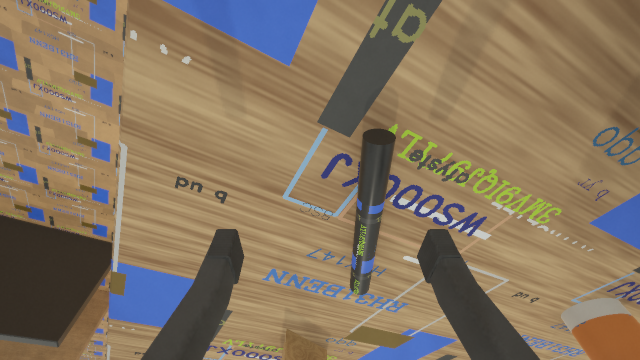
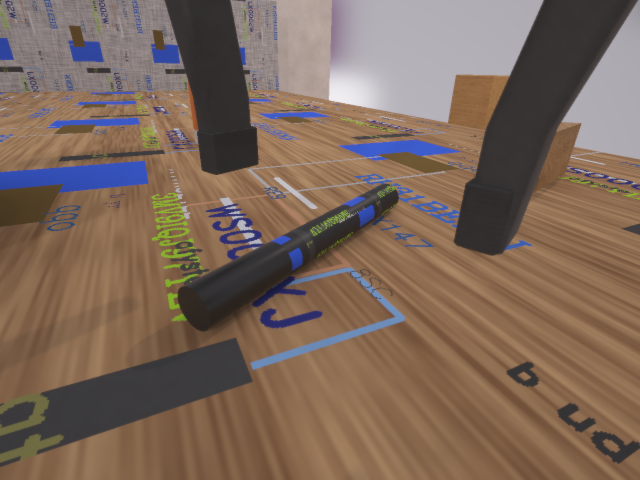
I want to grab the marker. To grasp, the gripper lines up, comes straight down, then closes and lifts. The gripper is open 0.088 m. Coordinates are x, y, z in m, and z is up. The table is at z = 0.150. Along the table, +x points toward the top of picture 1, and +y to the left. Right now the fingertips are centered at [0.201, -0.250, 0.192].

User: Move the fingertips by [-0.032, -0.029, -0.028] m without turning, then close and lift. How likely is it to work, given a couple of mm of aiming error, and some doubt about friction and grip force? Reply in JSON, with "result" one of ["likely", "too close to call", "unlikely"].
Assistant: {"result": "too close to call"}

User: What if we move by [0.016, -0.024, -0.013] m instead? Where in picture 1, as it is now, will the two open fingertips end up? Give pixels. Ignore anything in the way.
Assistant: [290, 199] and [469, 199]

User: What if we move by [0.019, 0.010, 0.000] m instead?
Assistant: [209, 216] and [408, 217]

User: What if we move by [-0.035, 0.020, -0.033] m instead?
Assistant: [232, 236] and [364, 236]

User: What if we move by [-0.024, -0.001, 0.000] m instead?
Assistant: [252, 270] and [413, 270]

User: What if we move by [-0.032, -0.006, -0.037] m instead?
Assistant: [270, 227] and [401, 228]

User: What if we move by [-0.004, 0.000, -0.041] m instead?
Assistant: [256, 192] and [398, 193]
